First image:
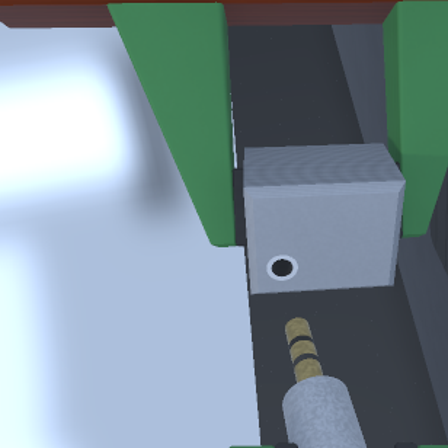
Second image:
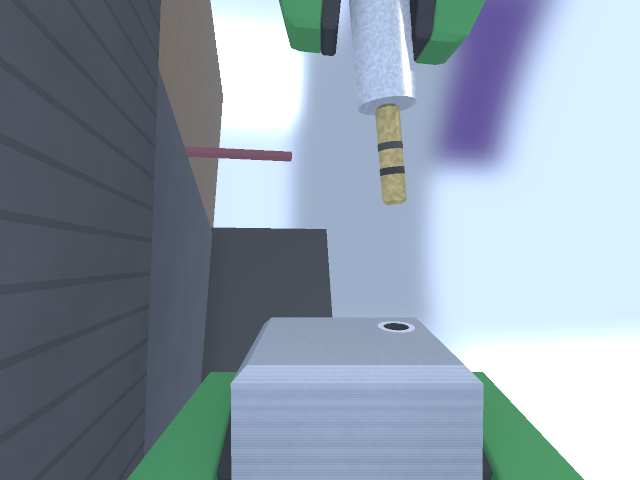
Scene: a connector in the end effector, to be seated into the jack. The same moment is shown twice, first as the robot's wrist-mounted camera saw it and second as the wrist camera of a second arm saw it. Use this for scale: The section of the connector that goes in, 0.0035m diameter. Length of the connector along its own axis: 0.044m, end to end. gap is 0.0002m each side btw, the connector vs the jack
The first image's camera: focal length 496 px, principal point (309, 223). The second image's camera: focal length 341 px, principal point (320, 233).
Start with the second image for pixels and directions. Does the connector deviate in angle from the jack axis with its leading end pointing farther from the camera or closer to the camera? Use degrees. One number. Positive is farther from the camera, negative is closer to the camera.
3
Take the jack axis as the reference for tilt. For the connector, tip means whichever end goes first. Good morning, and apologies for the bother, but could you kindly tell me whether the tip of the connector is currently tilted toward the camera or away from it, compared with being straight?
Away
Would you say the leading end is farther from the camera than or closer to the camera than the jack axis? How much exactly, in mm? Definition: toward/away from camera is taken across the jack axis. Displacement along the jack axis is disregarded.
Closer, 3.6 mm
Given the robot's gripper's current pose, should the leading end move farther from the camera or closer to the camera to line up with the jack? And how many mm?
Farther, 3.6 mm
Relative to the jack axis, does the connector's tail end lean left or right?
Left
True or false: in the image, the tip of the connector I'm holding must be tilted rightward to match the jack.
False
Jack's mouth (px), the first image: (282, 267)
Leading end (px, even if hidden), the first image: (296, 324)
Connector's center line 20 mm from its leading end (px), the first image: (326, 442)
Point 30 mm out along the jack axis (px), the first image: (295, 403)
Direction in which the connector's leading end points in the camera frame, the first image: [-0.19, -0.49, 0.85]
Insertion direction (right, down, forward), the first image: [-0.10, -0.51, 0.85]
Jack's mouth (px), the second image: (396, 326)
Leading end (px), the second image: (394, 204)
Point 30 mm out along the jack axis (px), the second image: (397, 133)
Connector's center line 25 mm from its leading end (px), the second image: (380, 26)
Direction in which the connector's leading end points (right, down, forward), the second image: [0.09, 0.99, 0.05]
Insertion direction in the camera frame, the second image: [0.00, 1.00, 0.03]
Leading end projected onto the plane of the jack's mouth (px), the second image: (394, 333)
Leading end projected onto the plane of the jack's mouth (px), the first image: (287, 252)
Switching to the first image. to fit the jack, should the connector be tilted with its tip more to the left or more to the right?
right
